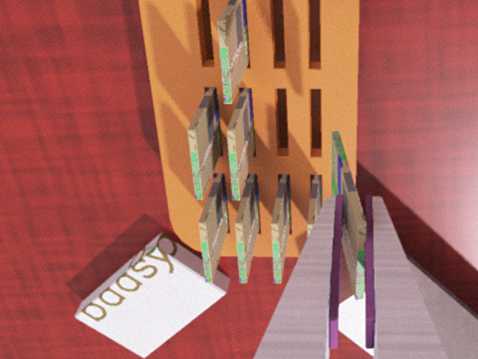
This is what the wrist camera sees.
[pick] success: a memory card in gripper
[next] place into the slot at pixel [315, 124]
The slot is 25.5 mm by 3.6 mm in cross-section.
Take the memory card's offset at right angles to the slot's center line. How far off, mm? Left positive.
-7 mm
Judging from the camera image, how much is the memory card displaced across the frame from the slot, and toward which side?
7 mm toward the right
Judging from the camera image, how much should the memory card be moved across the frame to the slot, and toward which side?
7 mm toward the left
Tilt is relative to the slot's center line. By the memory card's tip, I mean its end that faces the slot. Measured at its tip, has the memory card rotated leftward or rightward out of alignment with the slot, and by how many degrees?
Leftward, 13.7°
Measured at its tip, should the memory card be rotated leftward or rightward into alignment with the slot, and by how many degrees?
Rightward, 13.7°
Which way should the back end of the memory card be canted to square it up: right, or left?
It should be canted left.
